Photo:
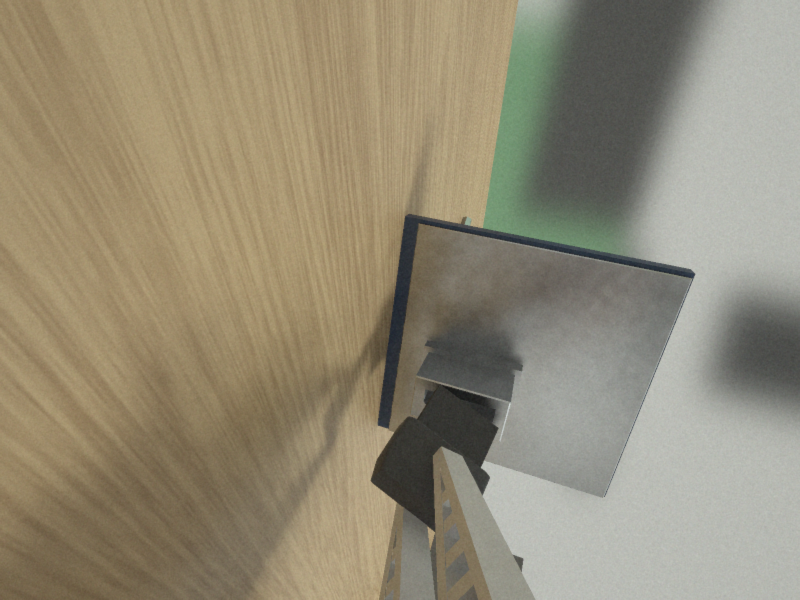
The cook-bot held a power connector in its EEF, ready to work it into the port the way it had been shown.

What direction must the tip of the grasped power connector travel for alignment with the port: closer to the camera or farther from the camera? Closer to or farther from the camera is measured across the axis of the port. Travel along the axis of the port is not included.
Farther
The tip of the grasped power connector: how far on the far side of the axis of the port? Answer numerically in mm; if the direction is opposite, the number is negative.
-1.7
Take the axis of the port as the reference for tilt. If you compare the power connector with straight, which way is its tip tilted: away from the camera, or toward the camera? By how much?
Toward the camera, 19 degrees
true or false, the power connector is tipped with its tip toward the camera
true
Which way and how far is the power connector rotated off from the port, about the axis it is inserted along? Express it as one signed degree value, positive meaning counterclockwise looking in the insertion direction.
-23°
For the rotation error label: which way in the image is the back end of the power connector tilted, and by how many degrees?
Left, 9°
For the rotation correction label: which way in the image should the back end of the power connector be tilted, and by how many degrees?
Right, 9°
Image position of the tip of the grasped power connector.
[464, 410]
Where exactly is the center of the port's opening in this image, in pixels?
[457, 409]
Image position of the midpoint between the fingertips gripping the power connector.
[428, 478]
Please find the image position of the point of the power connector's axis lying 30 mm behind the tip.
[422, 488]
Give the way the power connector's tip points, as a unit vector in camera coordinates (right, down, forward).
[0.49, -0.56, 0.67]
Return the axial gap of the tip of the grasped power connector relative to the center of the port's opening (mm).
1.7 mm
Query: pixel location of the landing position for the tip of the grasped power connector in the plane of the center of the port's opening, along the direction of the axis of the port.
[465, 407]
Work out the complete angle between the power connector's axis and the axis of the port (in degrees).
21°
